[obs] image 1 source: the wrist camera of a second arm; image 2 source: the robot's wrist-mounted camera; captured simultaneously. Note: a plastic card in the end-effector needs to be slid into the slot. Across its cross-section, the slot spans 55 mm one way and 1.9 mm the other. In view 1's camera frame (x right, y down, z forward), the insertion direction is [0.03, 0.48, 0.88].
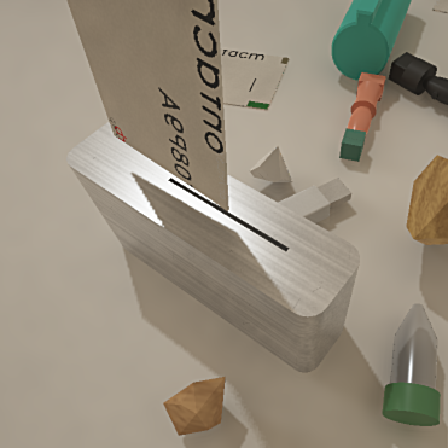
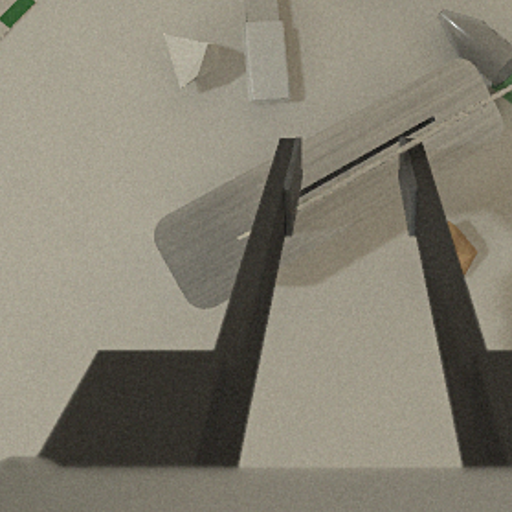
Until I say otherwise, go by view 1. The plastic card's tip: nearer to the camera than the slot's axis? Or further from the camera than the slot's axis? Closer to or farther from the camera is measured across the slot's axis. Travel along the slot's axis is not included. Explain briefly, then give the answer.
View 1: tip at [169, 171], slot at [224, 212]
View 2: tip at [315, 194], slot at [365, 156]
Let g be the gap along the axis, d the offset away from view 1's camera, and s the offset to the right in view 1
s ≈ -14.2 mm
In view 1 it looks 17.7 mm out along the axis: 0.65 g + 0.76 d + 0.06 s = 17.7
In view 2 it looks -18.0 mm out along the axis: 0.27 g - 0.9 d + 0.35 s = -18.0
Solving: g = 8.6 mm, d = 17.1 mm
=> further

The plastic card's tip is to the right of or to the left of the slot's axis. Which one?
left

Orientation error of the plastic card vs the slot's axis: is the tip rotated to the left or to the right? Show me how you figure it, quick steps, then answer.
Tip at [169, 171]
50 mm back along its center line: [135, 19]
If it were straight, that would be at [111, 19]
The difference has a component of 22.5 px to the right
At about 4.22 px/mm, that's 22.5 / 4.22 = 5.3 mm
Its back end leans asin(5.3 / 50) = 6° that way, so its tip points to the left
=> left

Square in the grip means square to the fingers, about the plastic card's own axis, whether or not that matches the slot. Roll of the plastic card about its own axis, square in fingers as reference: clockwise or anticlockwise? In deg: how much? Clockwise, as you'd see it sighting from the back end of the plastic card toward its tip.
31 degrees anticlockwise
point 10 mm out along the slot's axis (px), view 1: [220, 192]
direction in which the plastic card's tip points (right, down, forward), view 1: [-0.08, 0.48, 0.87]
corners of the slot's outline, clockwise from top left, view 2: [292, 194], [432, 116], [434, 121], [295, 199]
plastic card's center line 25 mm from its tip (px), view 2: [336, 183]
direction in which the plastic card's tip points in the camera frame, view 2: [-0.28, 0.16, 0.95]
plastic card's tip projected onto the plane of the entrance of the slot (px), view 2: [310, 195]
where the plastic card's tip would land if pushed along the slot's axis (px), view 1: [175, 188]
